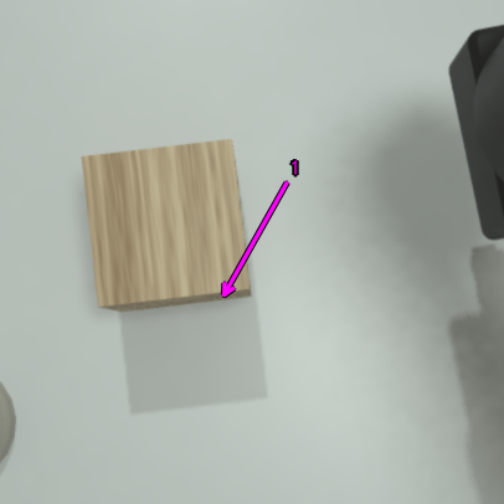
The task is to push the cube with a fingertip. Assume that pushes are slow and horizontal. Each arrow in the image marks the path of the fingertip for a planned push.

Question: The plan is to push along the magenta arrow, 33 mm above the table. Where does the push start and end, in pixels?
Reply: From [286, 183] to [224, 294]

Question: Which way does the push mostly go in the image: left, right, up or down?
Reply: down

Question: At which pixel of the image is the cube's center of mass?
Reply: [172, 231]

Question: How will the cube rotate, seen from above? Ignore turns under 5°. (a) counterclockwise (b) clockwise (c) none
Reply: b
